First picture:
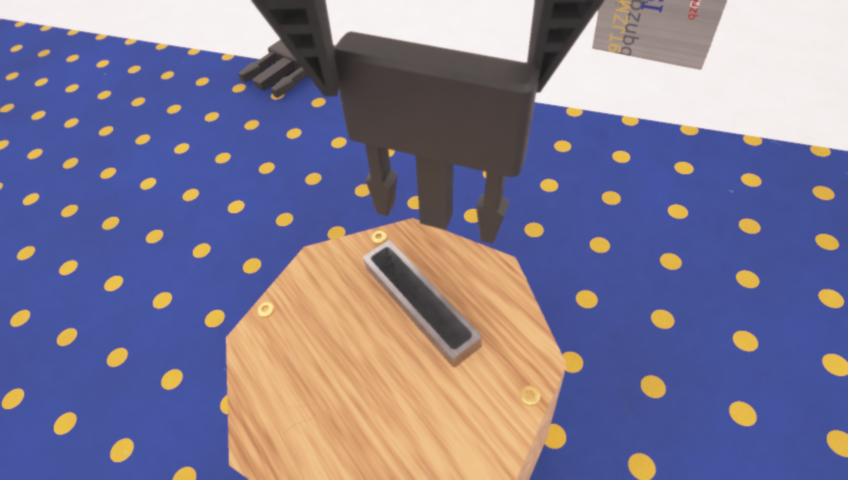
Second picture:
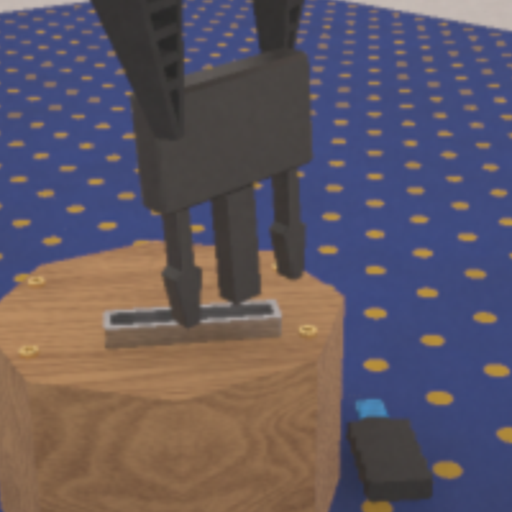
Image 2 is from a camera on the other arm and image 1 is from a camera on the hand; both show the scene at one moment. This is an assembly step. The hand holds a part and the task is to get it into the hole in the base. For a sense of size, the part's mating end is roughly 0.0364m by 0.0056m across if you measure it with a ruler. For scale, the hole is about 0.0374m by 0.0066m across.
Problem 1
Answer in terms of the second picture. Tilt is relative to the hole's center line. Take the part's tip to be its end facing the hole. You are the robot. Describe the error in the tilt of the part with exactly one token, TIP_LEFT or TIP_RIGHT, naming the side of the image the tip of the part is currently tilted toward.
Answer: TIP_RIGHT
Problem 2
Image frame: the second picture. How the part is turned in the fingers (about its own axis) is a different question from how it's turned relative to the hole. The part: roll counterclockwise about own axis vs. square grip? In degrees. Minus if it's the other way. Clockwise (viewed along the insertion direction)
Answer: -19.0
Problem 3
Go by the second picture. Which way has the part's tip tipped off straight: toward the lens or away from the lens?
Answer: Away from the lens, by 2.1°.
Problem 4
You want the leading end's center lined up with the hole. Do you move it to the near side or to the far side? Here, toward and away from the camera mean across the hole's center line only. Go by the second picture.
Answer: far side
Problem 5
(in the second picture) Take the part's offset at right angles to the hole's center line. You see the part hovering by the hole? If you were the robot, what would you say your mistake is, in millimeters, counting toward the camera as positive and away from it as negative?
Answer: +13.5 mm
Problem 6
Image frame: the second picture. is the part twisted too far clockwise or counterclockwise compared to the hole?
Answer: counterclockwise
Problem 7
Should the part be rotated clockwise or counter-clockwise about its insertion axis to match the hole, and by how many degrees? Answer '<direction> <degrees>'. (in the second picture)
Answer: clockwise 32.6
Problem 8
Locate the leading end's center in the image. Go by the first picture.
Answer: (436, 220)
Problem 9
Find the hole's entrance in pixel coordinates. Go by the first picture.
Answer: (418, 294)
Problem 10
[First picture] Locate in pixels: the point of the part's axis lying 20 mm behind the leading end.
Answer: (435, 167)
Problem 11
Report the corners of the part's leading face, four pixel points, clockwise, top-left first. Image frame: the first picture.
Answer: (383, 198), (499, 227), (493, 244), (375, 213)
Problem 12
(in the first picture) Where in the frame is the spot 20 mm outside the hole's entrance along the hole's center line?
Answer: (409, 248)
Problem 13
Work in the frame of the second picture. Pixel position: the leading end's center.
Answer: (240, 297)
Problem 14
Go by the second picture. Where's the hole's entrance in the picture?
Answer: (192, 314)
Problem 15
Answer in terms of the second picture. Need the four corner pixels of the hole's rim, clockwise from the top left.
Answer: (110, 313), (270, 302), (275, 314), (110, 326)
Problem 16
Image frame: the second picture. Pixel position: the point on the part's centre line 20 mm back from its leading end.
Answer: (233, 211)
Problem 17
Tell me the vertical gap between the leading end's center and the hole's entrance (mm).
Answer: 10.3 mm
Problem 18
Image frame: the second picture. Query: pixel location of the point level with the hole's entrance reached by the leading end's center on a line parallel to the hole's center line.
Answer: (241, 339)
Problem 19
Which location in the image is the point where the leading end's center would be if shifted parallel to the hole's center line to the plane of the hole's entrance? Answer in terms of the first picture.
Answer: (439, 244)
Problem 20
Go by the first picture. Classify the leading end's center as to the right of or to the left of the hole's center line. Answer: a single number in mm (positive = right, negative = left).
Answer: 7.8
